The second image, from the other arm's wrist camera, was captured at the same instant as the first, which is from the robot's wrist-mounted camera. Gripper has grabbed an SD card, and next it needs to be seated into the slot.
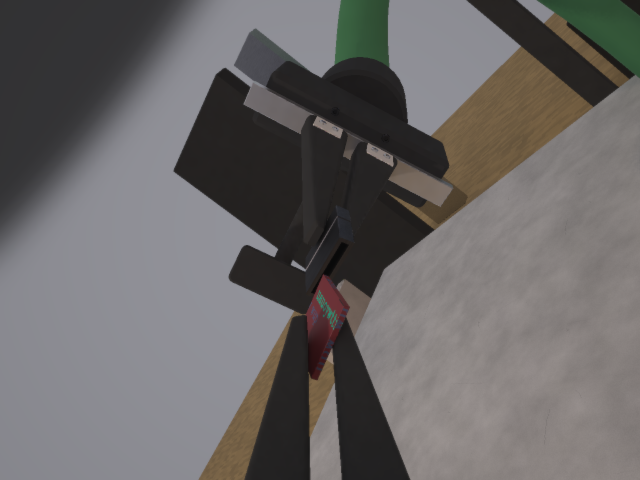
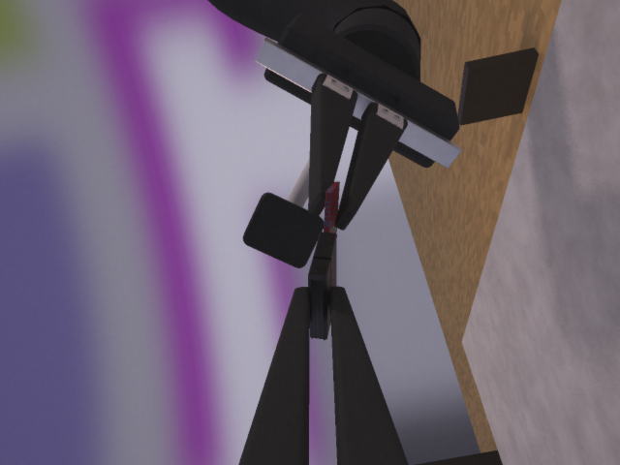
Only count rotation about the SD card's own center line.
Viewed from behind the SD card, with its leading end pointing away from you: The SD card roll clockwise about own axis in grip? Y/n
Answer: yes
